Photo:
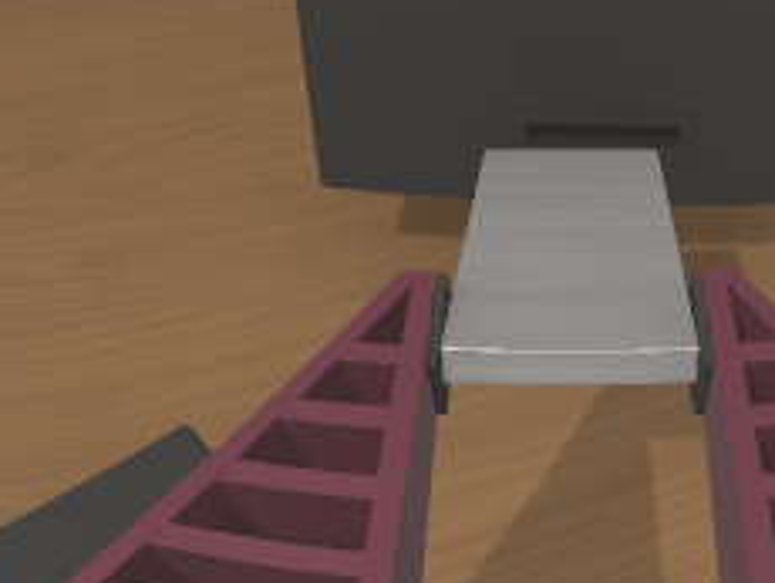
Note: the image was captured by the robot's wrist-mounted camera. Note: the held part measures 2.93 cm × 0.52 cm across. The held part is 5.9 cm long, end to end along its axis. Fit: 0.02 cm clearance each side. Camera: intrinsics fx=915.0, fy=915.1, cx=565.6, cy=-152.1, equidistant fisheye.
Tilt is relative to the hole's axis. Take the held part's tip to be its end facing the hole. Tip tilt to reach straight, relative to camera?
19° toward the camera.
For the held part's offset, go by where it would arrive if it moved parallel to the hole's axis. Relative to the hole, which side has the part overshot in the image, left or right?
Left
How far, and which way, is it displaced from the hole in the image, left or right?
6 mm left
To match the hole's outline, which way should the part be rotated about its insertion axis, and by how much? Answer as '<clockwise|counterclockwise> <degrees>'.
clockwise 3
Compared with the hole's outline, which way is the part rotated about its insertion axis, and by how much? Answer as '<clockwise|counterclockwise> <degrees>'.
counterclockwise 3
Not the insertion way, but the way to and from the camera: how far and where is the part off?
9 mm too close to the camera
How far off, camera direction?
9 mm too close to the camera.
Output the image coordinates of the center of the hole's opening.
(602, 135)
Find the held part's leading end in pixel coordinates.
(571, 163)
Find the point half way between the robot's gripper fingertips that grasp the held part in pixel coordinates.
(569, 302)
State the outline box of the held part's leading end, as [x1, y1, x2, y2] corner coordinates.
[485, 148, 656, 176]
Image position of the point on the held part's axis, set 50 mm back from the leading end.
(569, 328)
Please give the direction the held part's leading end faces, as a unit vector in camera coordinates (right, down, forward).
[0.01, -0.09, 1.00]
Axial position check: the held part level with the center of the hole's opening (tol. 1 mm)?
no
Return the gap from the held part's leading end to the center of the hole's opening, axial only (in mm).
17 mm
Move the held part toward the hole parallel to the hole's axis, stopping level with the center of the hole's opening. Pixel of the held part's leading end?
(570, 101)
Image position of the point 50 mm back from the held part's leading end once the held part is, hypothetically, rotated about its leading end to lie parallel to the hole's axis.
(572, 411)
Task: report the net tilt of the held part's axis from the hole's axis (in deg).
19°
